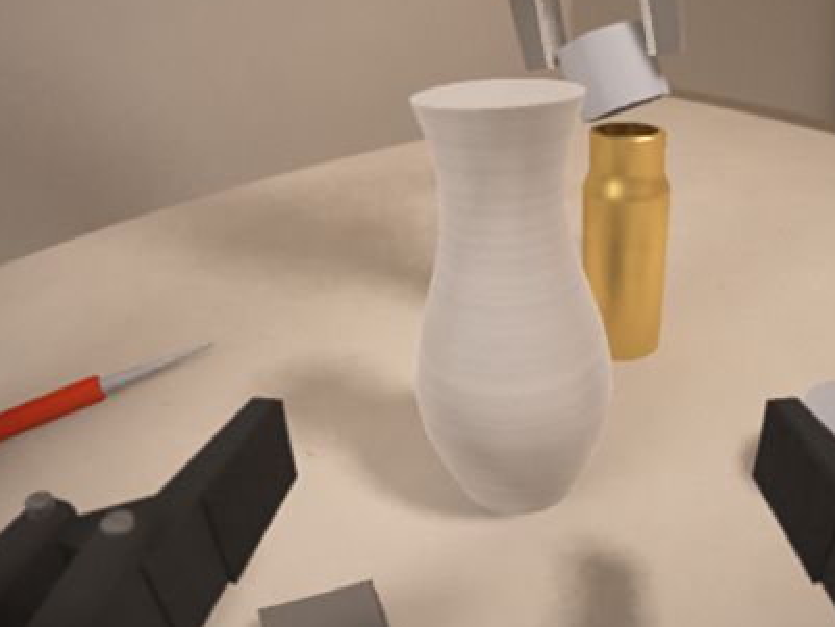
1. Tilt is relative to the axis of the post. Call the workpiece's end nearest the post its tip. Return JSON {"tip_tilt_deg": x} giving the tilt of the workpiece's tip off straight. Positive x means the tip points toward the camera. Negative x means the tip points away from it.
{"tip_tilt_deg": 15}
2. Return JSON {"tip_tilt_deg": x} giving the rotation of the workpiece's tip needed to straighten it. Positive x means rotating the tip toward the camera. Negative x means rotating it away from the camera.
{"tip_tilt_deg": -15}
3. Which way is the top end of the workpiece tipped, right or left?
It's tipped left.
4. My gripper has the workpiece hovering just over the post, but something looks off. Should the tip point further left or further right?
Further left.
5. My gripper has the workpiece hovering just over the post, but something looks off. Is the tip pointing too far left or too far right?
Too far right.
